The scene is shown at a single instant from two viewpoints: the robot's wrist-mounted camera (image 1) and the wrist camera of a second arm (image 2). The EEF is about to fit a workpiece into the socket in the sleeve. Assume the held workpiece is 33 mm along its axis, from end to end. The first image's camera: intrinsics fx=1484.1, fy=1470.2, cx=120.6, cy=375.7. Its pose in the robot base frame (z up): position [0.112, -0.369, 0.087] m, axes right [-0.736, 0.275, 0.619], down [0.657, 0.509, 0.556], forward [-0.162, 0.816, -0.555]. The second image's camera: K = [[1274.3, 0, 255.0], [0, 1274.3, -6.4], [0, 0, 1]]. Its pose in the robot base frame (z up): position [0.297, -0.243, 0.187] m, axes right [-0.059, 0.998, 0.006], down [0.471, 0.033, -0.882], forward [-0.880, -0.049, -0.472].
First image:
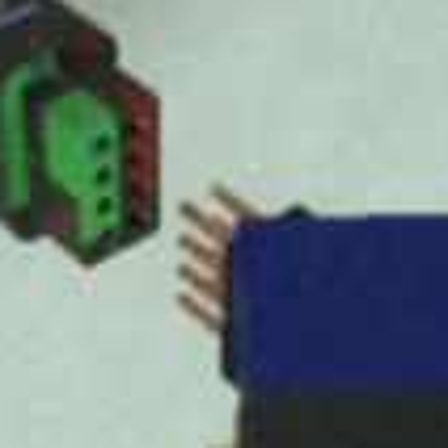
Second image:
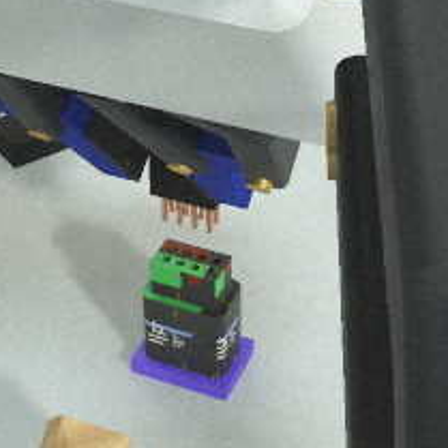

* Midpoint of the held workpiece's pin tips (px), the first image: (198, 245)
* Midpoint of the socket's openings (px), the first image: (120, 184)
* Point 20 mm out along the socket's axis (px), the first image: (271, 300)
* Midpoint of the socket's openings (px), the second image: (191, 259)
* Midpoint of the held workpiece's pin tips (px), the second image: (190, 220)
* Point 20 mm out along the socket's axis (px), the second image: (189, 185)
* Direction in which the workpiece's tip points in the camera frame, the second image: [-0.01, 0.88, 0.47]
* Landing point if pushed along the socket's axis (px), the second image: (191, 259)
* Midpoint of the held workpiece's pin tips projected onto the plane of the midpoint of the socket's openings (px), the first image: (120, 185)
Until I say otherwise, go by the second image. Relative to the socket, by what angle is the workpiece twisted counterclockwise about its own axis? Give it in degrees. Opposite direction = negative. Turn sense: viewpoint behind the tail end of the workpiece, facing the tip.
0
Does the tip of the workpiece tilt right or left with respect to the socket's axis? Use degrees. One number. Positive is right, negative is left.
0
